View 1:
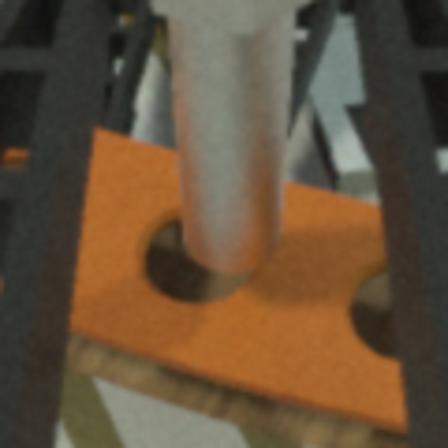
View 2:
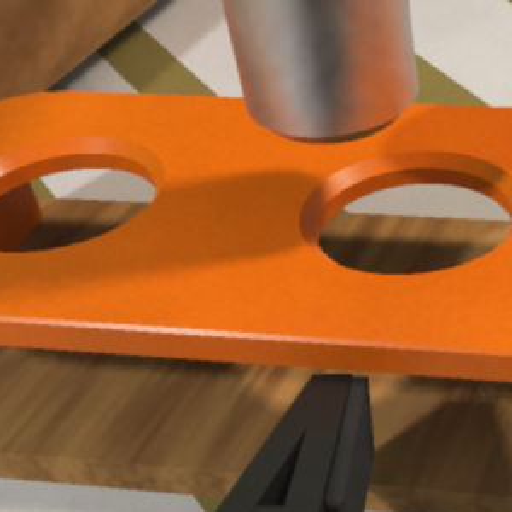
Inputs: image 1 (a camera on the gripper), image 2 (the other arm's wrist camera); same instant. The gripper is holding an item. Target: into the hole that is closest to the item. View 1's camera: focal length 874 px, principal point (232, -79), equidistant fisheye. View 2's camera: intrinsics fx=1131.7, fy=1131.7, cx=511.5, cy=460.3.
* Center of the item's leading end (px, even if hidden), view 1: (231, 238)
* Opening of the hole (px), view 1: (198, 253)
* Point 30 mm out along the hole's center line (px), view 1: (193, 166)
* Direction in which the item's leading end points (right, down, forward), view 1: [0.00, 0.82, 0.57]
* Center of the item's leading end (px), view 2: (335, 110)
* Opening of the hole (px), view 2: (412, 208)
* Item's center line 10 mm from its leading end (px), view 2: (320, 24)
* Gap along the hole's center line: 11.6 mm
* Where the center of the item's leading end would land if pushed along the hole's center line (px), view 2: (349, 198)
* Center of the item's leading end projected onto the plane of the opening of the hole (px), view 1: (231, 268)
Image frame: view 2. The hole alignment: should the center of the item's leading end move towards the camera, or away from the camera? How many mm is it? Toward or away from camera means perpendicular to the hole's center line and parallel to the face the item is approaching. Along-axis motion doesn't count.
3.9 mm towards
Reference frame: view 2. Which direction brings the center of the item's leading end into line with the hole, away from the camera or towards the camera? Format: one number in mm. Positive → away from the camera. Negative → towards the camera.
-3.9
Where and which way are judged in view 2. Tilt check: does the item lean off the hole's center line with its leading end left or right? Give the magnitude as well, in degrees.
0°
